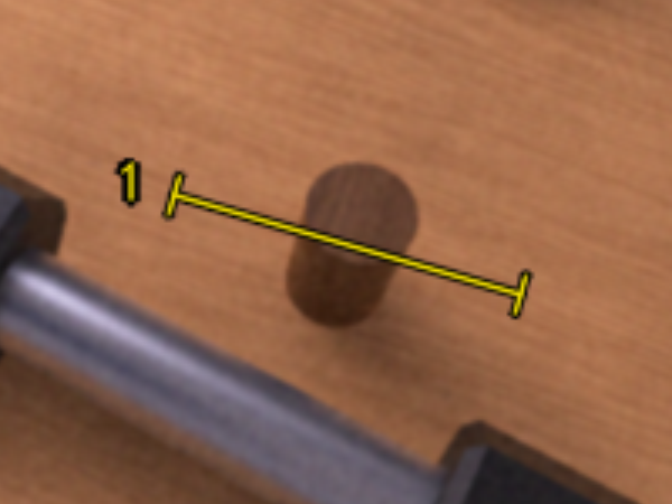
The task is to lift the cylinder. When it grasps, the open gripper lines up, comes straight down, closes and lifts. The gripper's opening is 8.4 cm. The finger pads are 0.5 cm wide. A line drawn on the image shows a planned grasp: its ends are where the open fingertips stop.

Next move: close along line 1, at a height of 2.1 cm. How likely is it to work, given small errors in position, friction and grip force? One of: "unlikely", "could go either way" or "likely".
likely
